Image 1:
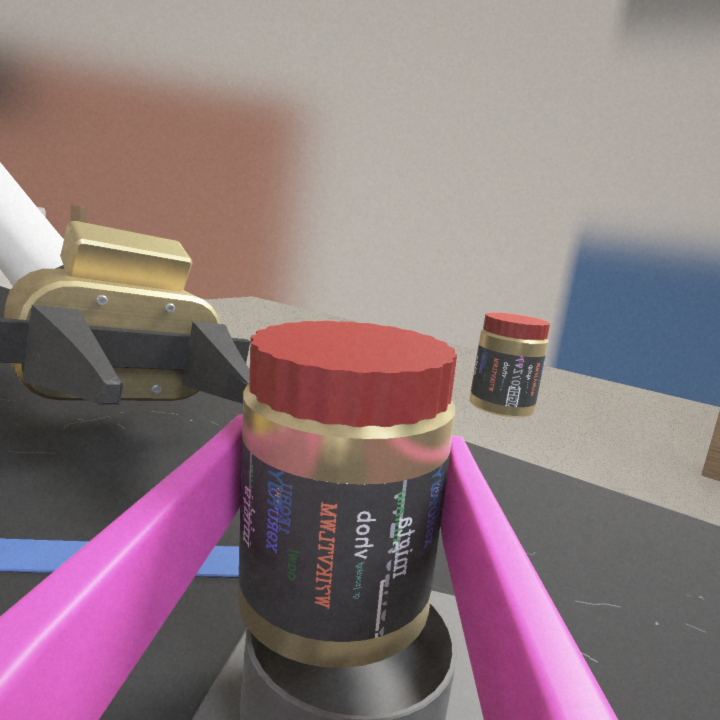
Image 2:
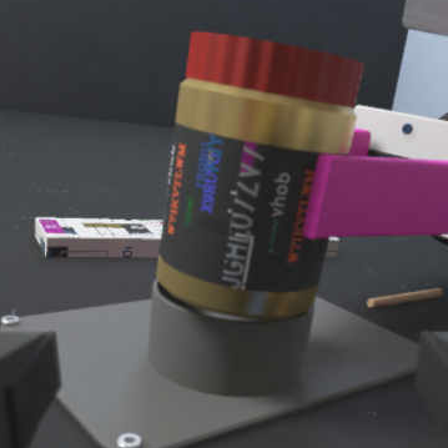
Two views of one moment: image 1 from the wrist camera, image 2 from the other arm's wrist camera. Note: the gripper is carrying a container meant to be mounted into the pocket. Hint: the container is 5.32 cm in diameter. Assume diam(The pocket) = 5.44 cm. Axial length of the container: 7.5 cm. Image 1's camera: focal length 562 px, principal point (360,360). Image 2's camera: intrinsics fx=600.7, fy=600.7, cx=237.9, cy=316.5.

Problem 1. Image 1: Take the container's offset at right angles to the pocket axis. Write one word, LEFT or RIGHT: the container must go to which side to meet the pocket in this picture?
RIGHT
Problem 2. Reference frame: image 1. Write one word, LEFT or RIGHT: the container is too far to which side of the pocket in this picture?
LEFT
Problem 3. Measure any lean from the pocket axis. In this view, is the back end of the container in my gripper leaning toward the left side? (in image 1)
Yes
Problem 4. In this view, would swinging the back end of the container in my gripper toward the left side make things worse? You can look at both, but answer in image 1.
Yes
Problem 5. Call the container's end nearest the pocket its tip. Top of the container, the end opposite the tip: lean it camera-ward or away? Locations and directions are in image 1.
Away
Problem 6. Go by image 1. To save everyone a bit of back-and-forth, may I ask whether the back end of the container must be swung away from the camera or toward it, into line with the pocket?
Away
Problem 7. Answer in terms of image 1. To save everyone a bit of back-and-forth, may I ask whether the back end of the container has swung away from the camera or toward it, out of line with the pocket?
Toward
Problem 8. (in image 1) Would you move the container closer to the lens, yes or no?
Yes
